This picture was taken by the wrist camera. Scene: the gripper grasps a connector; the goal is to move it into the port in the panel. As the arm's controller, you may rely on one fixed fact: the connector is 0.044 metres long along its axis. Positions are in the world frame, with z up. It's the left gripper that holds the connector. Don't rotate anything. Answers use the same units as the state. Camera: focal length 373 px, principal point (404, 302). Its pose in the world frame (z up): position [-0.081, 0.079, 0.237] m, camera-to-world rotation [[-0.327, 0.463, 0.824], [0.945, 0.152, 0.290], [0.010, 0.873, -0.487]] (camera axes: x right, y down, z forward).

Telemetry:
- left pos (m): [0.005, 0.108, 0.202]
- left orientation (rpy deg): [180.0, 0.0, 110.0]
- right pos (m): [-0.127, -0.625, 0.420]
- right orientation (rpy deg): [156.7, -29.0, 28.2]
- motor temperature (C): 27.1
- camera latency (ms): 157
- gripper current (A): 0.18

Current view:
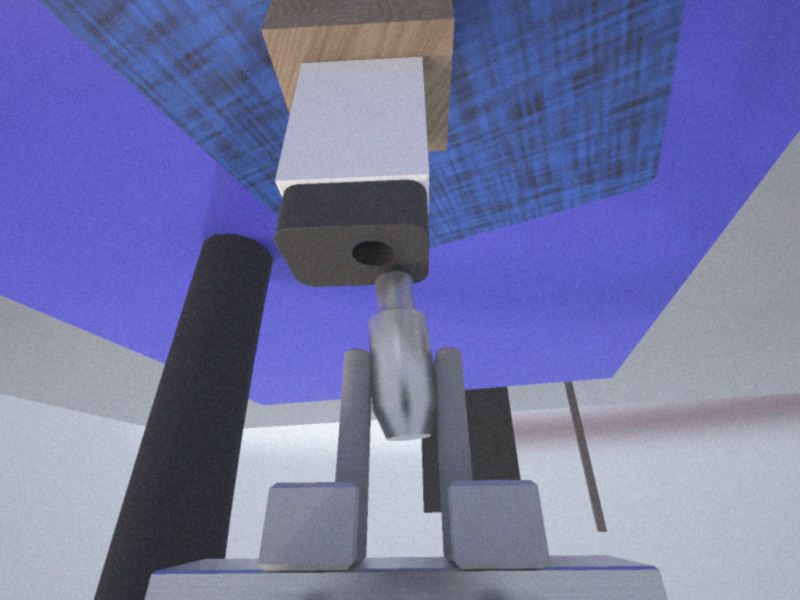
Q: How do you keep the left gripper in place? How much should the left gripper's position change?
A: [0.000, 0.000, 0.000]

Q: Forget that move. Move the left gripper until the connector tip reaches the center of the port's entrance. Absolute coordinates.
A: [-0.002, 0.100, 0.201]
